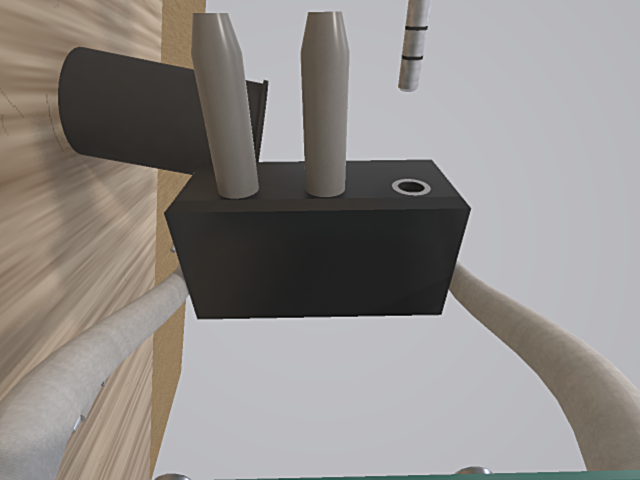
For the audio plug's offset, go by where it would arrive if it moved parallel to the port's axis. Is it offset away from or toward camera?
Away

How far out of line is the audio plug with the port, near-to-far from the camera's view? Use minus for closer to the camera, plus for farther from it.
+34.5 mm

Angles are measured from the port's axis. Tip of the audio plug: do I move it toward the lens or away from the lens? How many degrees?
Toward the lens, 3°

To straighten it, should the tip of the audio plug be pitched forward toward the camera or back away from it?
The tip should be pitched forward toward the camera.

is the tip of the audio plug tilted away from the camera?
yes

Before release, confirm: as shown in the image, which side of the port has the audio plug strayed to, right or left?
Left

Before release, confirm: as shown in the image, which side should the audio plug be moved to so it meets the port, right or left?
Right
